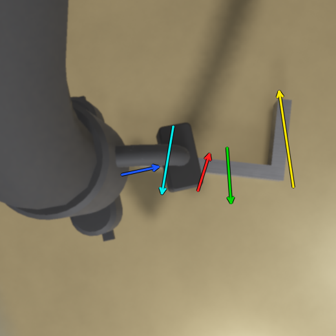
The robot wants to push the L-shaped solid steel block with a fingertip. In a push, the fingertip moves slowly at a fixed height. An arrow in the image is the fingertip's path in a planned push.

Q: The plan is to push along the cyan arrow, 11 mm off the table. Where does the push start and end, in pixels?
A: From (173, 126) to (162, 193)

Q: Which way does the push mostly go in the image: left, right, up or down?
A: down

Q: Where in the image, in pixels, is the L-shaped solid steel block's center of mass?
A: (227, 156)

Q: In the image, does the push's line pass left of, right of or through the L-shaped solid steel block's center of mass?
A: Left of it

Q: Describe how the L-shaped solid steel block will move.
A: It slides, and turns counterclockwise by about 25° (seen from above).
